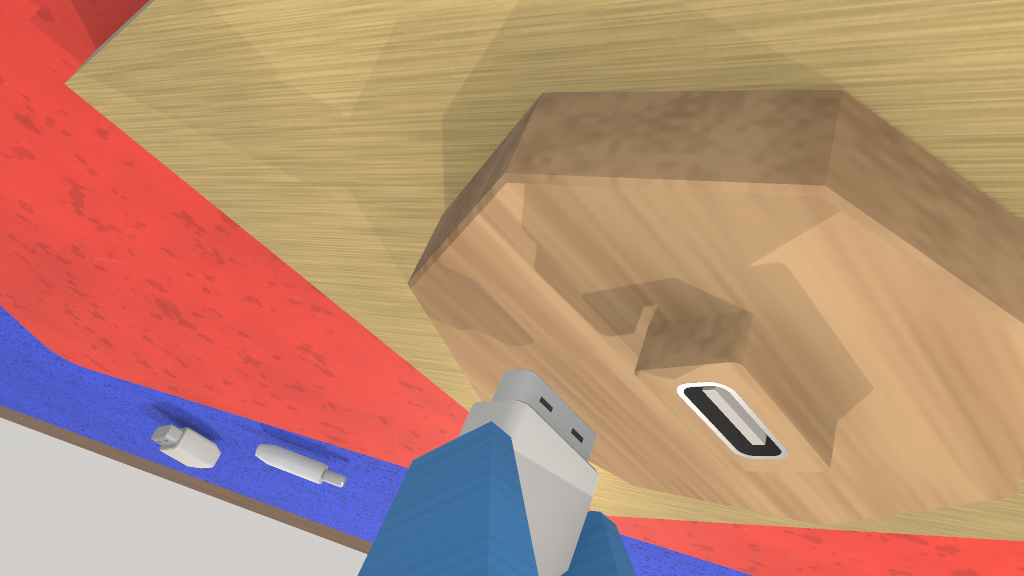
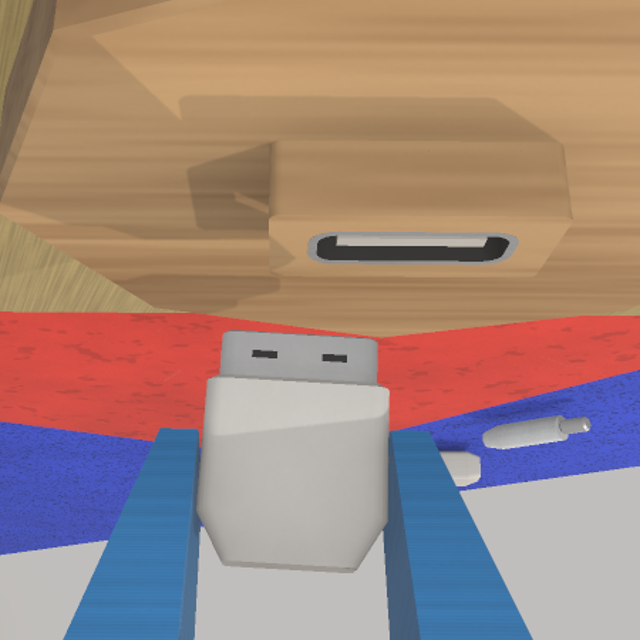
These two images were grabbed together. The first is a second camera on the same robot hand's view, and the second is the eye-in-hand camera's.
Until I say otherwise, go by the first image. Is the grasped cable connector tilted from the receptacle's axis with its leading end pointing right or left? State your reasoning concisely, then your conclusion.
Leading end at (551, 405)
10 mm back along its center line: (532, 453)
If it were straight, that would be at (533, 455)
The difference has a component of 1.6 px left
At about 5.78 px/mm, that's 1.6 / 5.78 = 0.3 mm
Its back end leans asin(0.3 / 10) = 2° that way, so its leading end points right
Answer: right

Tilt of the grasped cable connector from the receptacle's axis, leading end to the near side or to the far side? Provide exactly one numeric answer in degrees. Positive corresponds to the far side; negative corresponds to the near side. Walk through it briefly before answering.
Leading end at (551, 405)
10 mm back along its center line: (532, 453)
If it were straight, that would be at (533, 455)
The difference has a component of 0.9 px to the near side
At about 2.19 px/mm, that's 0.9 / 2.19 = 0.4 mm
Its back end leans asin(0.4 / 10) = 2° that way, so its leading end points to the far side
Answer: 2

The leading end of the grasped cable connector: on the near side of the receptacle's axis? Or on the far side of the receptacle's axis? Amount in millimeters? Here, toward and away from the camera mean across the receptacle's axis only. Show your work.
The first image: leading end at (551, 405), receptacle at (733, 422)
The second image: leading end at (299, 341), receptacle at (411, 248)
Let g be the gap along the axis, d the offset away from the first image's camera, and s the offset to the right in the first image
s ≈ -30.3 mm
In the first image it looks 4.9 mm out along the axis: 0.89 g + 0.45 d + 0.06 s = 4.9
In the second image it looks -16.6 mm across the axis (right is positive): 0.67 d + 0.74 s = -16.6
Solving: g = 3.2 mm, d = 8.7 mm
Answer: far side, 8.7 mm

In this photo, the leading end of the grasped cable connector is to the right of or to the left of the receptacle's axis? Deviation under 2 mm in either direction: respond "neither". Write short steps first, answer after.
Leading end at (551, 405), receptacle at (733, 422)
Gap along the axis ≈ 2.9 mm
Pushed straight in, it lands at (556, 391)
Its miss has a component of 178.4 px left
Scale that way ≈ 5.89 px/mm
Offset = 178.4 / 5.89 = 30.3 mm
Answer: left
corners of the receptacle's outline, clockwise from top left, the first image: (678, 387), (722, 384), (786, 455), (742, 455)
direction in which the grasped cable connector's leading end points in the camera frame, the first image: [0.36, -0.76, 0.54]
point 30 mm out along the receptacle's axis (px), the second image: (425, 510)
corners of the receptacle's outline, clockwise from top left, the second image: (318, 235), (513, 236), (499, 261), (315, 260)
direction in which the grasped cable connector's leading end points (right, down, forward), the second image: [0.05, -0.91, 0.41]
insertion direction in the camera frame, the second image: [0.00, -0.91, 0.41]
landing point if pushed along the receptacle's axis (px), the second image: (299, 322)
